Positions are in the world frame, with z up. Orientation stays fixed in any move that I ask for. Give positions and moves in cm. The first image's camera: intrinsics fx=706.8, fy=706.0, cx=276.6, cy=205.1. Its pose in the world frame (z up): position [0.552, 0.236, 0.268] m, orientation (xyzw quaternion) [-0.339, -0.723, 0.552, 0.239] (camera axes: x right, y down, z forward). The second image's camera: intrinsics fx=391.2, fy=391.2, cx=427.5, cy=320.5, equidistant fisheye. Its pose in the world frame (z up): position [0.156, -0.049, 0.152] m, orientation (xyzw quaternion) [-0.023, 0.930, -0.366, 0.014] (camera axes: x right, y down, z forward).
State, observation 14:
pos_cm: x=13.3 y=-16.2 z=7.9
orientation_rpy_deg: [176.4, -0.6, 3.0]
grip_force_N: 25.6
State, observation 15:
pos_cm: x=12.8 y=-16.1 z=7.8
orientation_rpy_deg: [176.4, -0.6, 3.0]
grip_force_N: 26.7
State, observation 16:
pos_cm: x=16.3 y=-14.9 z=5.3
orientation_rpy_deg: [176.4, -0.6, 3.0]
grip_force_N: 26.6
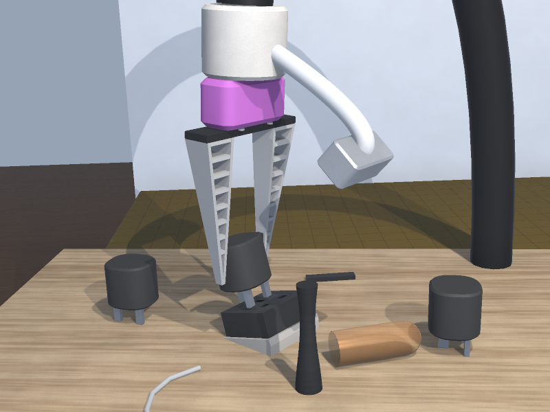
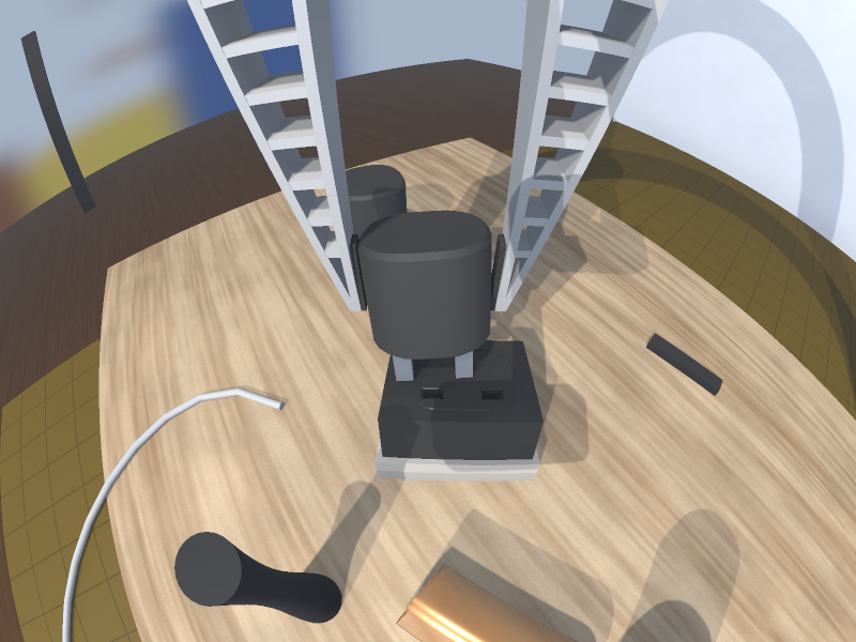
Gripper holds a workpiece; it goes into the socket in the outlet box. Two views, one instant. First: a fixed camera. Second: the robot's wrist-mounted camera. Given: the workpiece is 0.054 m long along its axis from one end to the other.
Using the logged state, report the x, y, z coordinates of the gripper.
x=16.3 y=-14.9 z=5.3
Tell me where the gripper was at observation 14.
x=13.3 y=-16.2 z=7.9
